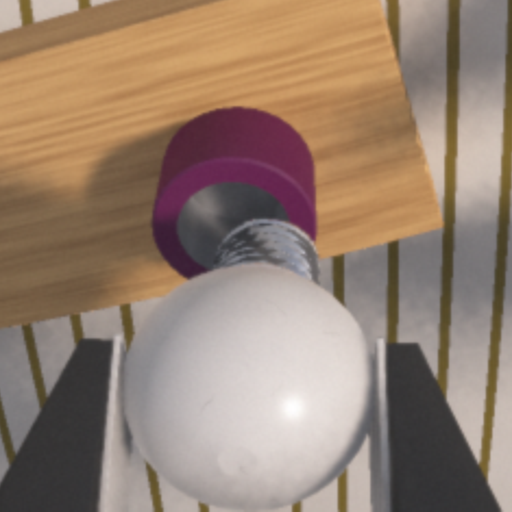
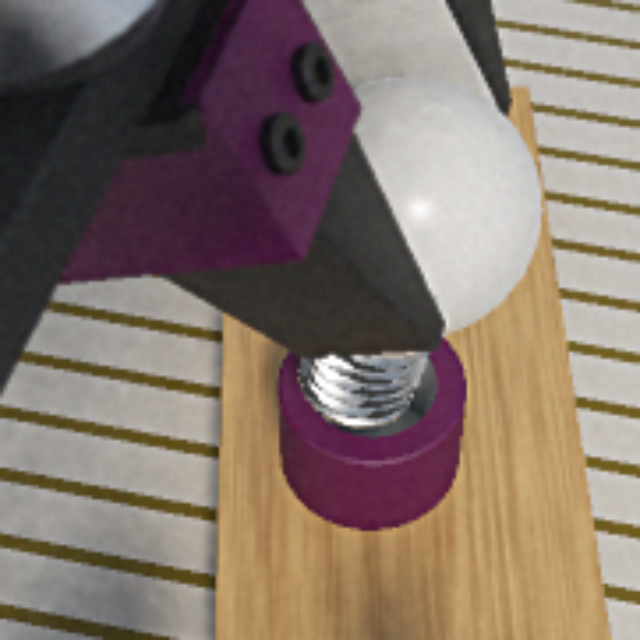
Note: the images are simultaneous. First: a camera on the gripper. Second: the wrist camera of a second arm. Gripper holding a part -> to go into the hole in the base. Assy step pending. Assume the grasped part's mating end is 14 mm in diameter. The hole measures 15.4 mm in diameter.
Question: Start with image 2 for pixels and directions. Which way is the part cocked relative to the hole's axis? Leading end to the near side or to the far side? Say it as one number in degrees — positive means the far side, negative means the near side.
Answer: -1
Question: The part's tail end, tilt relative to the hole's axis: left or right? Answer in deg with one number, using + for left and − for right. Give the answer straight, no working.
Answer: -10
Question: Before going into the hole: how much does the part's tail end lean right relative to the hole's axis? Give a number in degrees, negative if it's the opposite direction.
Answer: 10
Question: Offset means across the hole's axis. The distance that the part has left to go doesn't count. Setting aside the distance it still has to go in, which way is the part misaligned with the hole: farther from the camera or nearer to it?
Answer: Nearer
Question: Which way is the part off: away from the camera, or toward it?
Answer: toward
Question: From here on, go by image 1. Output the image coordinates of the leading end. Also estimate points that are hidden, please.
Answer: [268, 263]
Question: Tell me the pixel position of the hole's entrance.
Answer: [234, 229]
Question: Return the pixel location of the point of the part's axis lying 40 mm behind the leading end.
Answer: [241, 440]
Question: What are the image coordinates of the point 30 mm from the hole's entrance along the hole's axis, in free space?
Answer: [223, 374]
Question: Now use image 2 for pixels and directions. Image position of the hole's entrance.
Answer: [372, 382]
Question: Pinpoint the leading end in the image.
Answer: [356, 379]
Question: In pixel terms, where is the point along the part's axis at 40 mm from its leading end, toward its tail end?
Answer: [429, 142]
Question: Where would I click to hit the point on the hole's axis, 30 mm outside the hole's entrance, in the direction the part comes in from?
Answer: [378, 219]
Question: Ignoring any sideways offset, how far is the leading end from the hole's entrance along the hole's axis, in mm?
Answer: 7 mm
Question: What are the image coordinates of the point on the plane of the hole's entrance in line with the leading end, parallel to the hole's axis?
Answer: [355, 413]
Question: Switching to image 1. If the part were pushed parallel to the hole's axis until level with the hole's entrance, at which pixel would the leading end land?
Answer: [269, 234]
